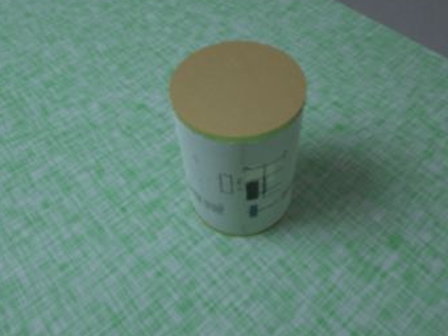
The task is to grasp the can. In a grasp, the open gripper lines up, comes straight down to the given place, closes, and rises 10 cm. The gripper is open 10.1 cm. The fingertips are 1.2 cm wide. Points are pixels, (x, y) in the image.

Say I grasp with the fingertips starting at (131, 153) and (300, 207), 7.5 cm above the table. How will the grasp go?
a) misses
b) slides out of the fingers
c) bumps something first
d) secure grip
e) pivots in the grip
b
